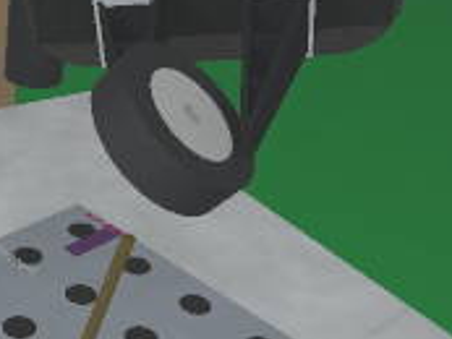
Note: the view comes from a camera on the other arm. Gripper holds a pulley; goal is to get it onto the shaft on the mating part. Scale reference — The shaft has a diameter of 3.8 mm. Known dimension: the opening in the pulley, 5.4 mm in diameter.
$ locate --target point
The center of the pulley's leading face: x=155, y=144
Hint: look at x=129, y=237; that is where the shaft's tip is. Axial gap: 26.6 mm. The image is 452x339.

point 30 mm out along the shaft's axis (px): x=168, y=138
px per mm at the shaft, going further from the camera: 1.9
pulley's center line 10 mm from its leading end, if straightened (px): x=169, y=108
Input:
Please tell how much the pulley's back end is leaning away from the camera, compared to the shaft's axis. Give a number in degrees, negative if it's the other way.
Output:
-10
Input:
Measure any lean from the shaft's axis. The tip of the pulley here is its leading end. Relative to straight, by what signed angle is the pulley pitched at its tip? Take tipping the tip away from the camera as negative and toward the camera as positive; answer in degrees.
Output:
-10°
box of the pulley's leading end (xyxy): [88, 74, 216, 218]
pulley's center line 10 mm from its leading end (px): x=183, y=121
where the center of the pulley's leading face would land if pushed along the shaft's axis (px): x=121, y=230
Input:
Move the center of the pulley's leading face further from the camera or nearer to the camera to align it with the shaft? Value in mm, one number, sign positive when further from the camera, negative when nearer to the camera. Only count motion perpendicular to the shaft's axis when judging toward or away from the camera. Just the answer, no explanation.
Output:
-1.6
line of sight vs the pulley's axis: 61°
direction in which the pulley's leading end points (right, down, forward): [-0.61, 0.48, 0.63]
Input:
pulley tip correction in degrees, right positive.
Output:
25
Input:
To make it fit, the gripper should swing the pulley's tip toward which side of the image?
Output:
Right
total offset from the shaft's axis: 2.9 mm
